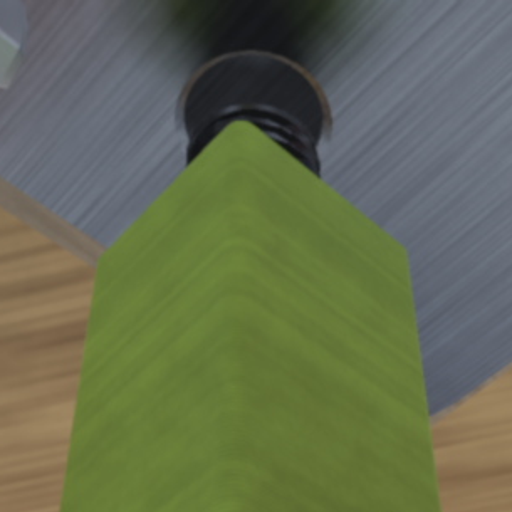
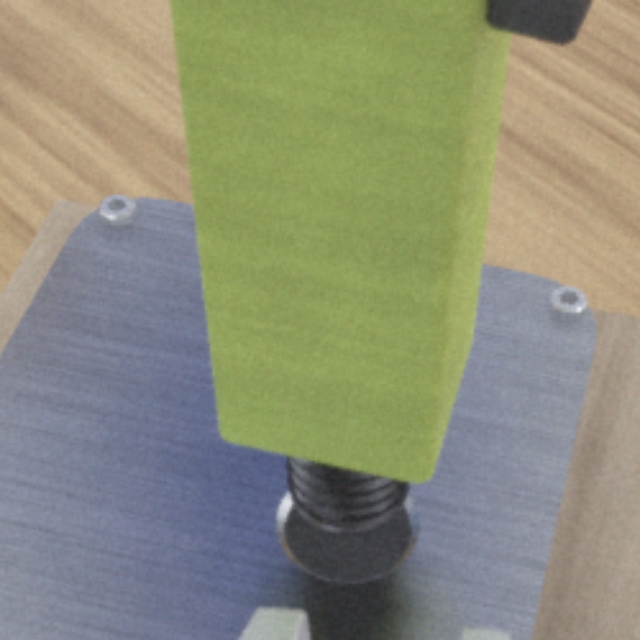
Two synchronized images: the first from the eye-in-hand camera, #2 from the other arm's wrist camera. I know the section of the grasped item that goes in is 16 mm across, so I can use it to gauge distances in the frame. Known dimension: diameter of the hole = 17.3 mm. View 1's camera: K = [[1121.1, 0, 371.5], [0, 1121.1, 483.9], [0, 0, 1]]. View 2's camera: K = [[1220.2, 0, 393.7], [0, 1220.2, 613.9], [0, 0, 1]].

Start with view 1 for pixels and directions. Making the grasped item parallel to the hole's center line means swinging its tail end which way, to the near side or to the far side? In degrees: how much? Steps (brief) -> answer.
If it were straight, the grasped item would be seen about 32° from end-on
It's seen about 32° from end-on
Its tail end leans 32 - 32 = 0°
=> 0°

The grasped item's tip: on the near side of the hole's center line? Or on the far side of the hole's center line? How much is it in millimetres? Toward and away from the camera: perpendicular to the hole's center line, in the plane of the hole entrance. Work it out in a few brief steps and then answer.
View 1: tip at [253, 159], hole at [253, 125]
View 2: tip at [348, 488], hole at [348, 523]
Let g be the gap along the axis, d the offset away from view 1's camera, and s the offset to the right in view 1
s ≈ 0.0 mm
In view 1 it looks 3.8 mm out along the axis: 0.5 g + 0.86 d = 3.8
In view 2 it looks 0.0 mm across the axis (right is positive): 0.9 d - 0.44 s = 0.0
Solving: g = 7.6 mm, d = 0.0 mm
=> 0.0 mm

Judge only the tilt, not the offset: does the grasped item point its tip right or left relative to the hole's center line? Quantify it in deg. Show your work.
Tip at [253, 159]
50 mm back along its center line: [251, 466]
If it were straight, that would be at [251, 466]
The difference has a component of 0.0 px right
At about 11.25 px/mm, that's 0.0 / 11.25 = 0.0 mm
Its tail end leans asin(0.0 / 50) = 0° that way
=> 0°

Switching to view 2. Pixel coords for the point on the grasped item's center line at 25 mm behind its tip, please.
[350, 351]

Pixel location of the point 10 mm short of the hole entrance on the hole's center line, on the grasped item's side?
[348, 477]

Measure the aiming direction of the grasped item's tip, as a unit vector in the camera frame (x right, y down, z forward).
[-0.04, 0.53, 0.85]

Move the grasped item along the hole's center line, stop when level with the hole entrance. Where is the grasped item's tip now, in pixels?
[348, 523]

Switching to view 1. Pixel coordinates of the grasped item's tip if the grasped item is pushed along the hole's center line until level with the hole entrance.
[253, 125]
